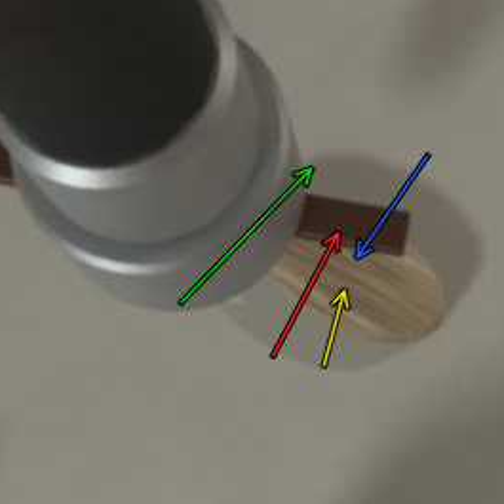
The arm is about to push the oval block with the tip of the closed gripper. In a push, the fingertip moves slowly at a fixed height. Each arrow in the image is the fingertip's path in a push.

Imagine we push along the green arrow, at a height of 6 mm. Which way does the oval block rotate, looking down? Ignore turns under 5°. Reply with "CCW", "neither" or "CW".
CW
